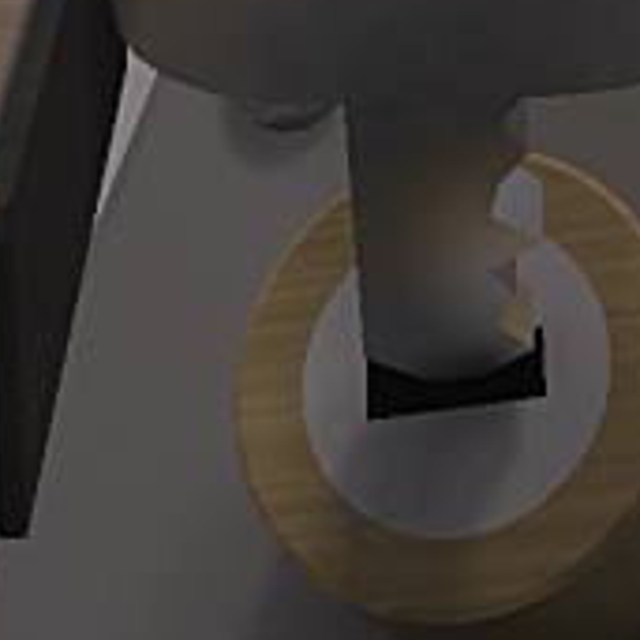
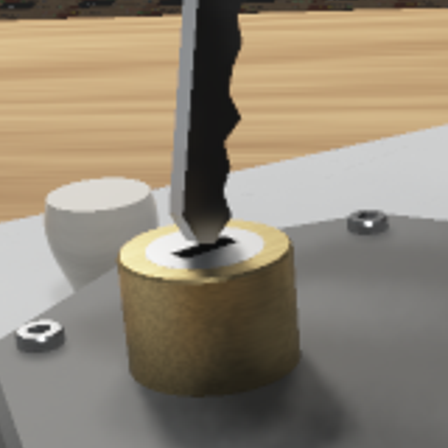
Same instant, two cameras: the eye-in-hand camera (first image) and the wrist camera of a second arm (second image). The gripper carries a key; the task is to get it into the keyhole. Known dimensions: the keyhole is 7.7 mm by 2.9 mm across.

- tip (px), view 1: (452, 349)
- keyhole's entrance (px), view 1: (455, 373)
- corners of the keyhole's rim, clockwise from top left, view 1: (366, 350), (543, 326), (546, 397), (367, 421)
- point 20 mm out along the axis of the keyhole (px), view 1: (312, 228)
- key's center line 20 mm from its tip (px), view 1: (448, 146)
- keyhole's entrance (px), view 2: (204, 247)
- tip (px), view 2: (200, 241)
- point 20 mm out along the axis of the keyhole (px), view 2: (188, 70)
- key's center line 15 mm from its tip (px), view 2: (209, 105)
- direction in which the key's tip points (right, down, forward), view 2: [-0.09, 0.98, 0.20]
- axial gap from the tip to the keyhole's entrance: 0.5 mm
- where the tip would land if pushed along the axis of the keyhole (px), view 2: (200, 246)
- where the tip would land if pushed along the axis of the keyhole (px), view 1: (456, 352)

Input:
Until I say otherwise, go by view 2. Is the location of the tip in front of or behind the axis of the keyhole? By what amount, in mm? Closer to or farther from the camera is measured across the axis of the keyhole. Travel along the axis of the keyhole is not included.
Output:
0.7 mm behind

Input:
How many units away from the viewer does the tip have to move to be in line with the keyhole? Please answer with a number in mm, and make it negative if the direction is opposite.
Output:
-0.7

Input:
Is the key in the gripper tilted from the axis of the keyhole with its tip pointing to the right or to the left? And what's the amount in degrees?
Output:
9 degrees left

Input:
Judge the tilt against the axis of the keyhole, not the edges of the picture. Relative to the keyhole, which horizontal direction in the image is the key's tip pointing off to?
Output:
Left

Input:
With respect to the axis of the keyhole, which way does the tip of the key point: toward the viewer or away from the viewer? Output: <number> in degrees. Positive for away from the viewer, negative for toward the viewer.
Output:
-12

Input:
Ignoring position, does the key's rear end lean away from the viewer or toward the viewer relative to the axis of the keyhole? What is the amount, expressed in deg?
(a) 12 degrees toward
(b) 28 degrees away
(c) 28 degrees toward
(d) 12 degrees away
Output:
d

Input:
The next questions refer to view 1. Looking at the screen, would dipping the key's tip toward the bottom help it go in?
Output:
No

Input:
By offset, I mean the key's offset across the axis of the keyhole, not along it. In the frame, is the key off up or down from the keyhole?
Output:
up

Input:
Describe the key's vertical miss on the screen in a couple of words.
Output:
Too far up
